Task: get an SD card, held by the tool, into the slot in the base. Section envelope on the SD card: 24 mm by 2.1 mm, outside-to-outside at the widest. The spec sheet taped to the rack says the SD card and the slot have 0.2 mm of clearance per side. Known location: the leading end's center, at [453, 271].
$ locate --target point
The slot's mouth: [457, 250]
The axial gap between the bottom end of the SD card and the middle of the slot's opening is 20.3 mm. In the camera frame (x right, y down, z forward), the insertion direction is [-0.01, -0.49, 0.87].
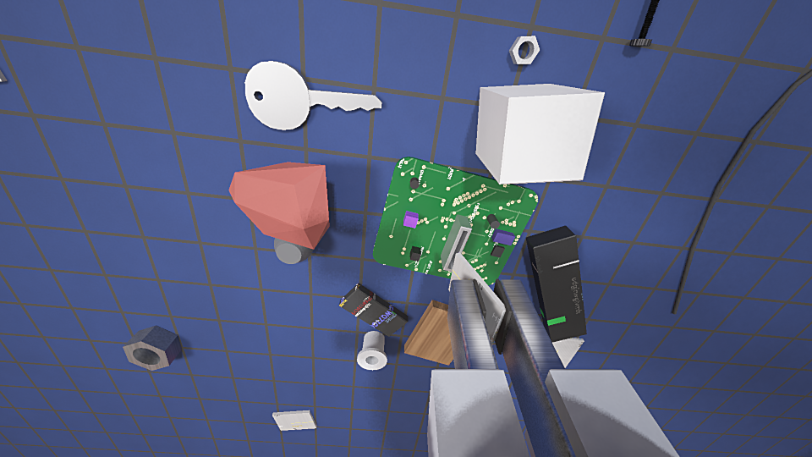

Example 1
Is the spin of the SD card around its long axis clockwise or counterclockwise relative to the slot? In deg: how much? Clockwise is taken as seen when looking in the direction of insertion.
Counterclockwise, 15.2 degrees
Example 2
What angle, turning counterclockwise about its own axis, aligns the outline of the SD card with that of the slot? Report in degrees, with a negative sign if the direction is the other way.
-15.2
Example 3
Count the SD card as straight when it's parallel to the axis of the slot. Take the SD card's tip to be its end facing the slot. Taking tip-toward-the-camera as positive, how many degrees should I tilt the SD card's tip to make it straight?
-17.5 degrees
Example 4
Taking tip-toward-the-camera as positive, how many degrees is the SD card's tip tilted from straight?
17.5 degrees
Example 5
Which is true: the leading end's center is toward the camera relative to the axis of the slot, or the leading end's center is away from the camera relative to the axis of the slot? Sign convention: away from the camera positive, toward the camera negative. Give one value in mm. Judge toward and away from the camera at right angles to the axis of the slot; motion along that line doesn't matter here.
-3.2
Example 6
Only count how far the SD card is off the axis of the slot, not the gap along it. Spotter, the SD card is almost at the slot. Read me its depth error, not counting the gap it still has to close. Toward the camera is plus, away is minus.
+3.2 mm
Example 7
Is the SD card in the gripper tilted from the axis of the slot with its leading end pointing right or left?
Left
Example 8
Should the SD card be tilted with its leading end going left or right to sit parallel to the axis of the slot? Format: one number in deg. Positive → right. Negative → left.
+20.3
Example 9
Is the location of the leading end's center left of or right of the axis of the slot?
Left
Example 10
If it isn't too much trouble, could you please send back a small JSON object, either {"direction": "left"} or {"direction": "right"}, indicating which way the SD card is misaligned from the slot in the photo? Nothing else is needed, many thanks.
{"direction": "left"}
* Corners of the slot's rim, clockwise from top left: [463, 230], [467, 231], [451, 269], [447, 268]
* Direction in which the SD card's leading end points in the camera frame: [-0.42, -0.59, 0.69]
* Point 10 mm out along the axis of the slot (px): [460, 262]
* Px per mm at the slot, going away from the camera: 1.6
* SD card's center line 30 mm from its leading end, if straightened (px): [465, 321]
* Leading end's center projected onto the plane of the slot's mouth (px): [448, 247]
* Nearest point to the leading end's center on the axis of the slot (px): [464, 275]
